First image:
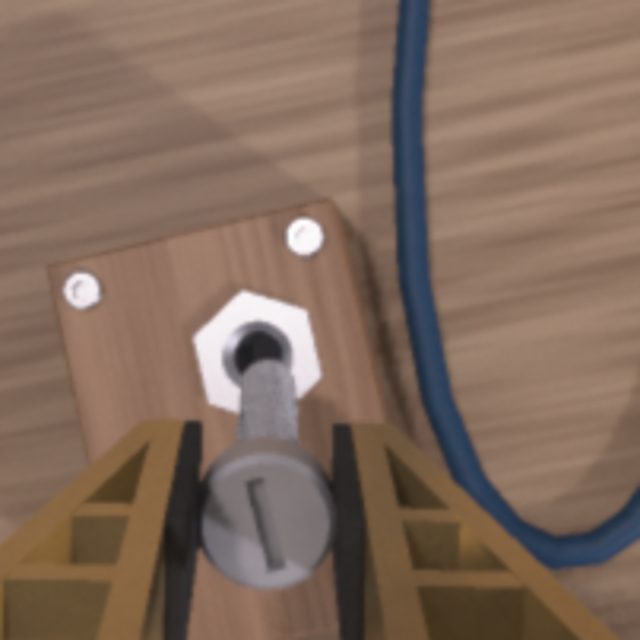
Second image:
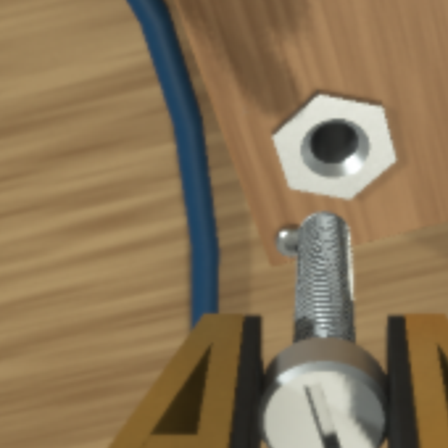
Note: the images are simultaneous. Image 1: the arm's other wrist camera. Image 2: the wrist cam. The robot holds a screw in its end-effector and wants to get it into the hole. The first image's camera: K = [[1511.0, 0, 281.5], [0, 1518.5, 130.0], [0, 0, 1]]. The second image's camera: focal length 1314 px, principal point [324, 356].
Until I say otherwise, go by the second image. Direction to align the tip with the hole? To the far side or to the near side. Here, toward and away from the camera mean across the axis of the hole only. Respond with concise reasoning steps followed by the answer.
Tip at [324, 234], hole at [335, 148]
Gap along the axis ≈ 27.5 mm
Pushed straight in, it lands at [309, 133]
Its miss has a component of 18.9 px to the near side
Scale that way ≈ 5.14 px/mm
Offset = 18.9 / 5.14 = 3.7 mm
Answer: far side
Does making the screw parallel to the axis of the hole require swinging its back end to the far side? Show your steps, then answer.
If it were straight, the screw would be seen about 37° from end-on
It's seen about 24° from end-on
Its back end leans 37 - 24 = 13° to the near side, so its tip points to the far side
Answer: yes
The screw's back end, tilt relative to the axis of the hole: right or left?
left
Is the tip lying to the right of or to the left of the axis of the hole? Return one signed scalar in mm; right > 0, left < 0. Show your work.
Tip at [324, 234], hole at [335, 148]
Gap along the axis ≈ 27.5 mm
Pushed straight in, it lands at [309, 133]
Its miss has a component of 23.4 px left
Scale that way ≈ 6.07 px/mm
Offset = 23.4 / 6.07 = 3.9 mm
Answer: -3.9
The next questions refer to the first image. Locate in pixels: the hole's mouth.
[257, 357]
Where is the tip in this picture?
[268, 386]
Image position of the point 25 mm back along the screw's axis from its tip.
[267, 442]
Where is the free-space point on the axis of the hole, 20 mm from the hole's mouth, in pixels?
[244, 361]
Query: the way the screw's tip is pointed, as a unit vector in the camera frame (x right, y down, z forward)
[0.00, -0.11, 0.99]
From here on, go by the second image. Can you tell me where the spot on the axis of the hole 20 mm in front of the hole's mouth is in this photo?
[347, 220]
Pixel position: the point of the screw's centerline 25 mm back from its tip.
[324, 311]
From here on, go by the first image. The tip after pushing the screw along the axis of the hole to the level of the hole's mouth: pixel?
[284, 377]
